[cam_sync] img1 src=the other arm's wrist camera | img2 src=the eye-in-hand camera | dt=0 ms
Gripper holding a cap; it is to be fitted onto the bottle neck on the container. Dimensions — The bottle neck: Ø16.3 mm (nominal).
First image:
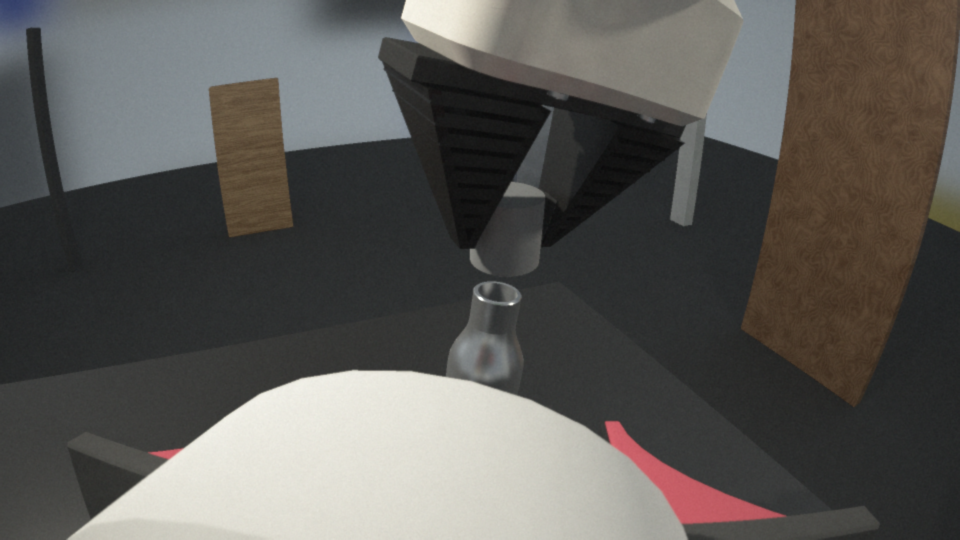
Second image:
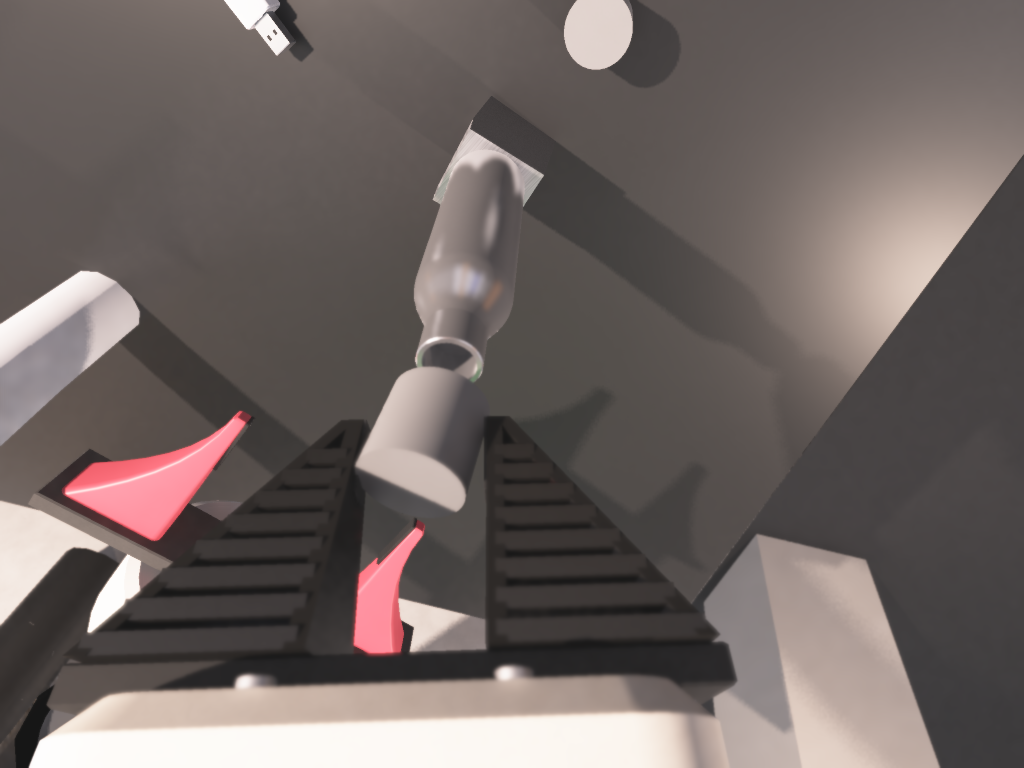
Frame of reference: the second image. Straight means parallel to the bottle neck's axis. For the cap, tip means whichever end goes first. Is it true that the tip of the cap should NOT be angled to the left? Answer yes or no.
no
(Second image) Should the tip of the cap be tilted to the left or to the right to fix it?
The tip should be tilted to the left.
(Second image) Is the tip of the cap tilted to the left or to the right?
The tip is tilted to the right.
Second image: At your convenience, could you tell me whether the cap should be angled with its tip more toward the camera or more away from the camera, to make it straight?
Away
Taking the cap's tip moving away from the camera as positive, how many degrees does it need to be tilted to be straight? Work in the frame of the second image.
2.6°
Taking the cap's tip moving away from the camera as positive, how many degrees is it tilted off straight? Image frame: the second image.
-2.6°
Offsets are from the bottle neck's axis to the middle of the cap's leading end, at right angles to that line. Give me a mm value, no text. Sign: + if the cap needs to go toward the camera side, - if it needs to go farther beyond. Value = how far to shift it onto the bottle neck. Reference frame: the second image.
0.6
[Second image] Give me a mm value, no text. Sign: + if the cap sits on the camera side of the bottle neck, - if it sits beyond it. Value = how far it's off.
-0.6
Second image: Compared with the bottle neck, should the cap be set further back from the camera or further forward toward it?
Further forward
